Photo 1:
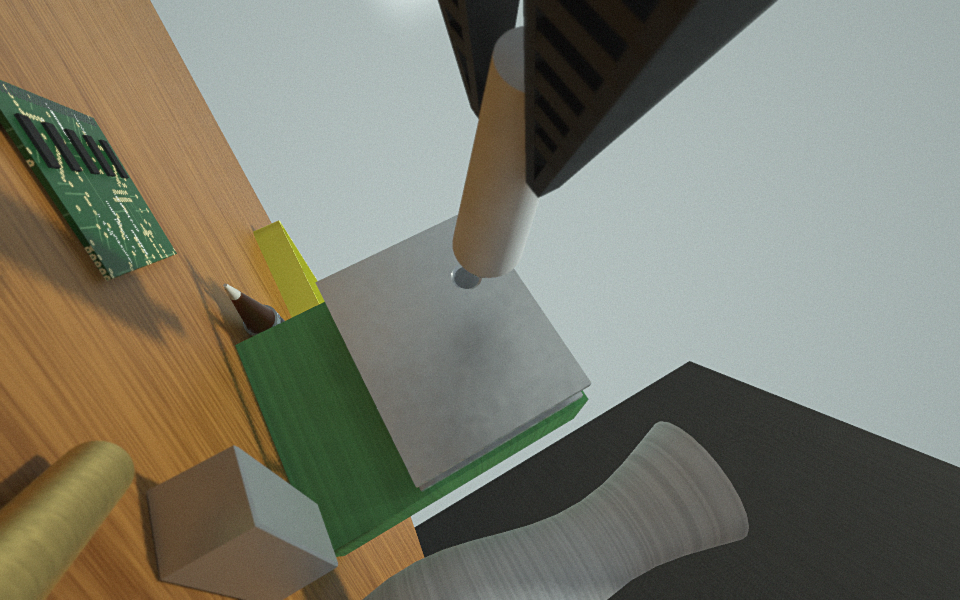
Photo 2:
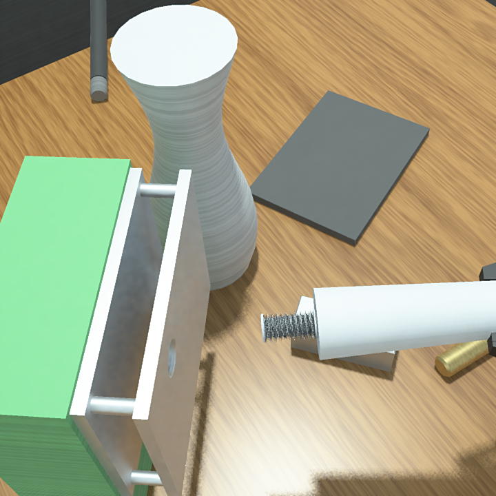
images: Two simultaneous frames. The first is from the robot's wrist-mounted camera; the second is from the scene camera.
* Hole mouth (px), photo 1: (466,276)
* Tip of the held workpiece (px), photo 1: (482,266)
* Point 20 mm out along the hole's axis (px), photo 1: (465,252)
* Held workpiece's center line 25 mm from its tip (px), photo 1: (490,235)
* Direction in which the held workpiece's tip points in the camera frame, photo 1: [-0.10, 0.33, 0.94]
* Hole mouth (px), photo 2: (172,357)
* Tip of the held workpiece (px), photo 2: (262,328)
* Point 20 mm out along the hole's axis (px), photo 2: (233,360)
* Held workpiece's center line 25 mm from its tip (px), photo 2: (338,322)
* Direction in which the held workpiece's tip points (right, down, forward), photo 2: [-1.00, 0.09, 0.05]
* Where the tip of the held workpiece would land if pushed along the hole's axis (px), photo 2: (177,323)
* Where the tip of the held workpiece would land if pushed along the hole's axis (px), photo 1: (481,298)
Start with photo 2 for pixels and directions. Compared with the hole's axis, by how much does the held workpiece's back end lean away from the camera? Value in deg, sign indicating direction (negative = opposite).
1
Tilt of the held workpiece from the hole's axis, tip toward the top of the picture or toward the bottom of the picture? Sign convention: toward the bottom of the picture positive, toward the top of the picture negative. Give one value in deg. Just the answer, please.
8
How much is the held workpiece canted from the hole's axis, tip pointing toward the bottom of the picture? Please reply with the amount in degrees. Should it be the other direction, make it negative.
8
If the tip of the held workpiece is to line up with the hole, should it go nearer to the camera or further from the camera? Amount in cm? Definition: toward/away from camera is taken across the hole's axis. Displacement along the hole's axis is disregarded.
Nearer, 0.54 cm
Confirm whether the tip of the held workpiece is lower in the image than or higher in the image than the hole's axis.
Higher
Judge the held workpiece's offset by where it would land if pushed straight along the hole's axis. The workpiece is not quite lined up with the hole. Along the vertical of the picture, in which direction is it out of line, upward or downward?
Upward
